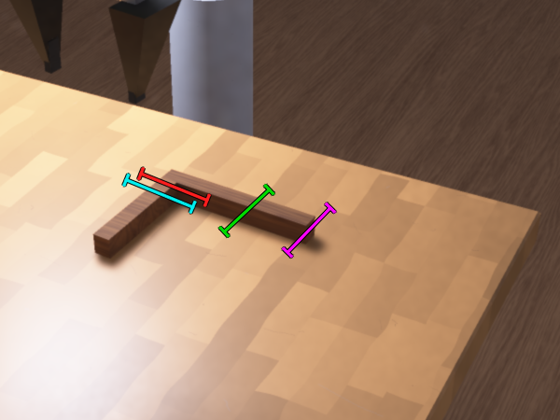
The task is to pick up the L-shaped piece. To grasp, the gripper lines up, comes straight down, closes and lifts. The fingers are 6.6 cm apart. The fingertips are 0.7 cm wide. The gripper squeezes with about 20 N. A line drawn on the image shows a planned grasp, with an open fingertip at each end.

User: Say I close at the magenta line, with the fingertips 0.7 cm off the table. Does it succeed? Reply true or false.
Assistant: true
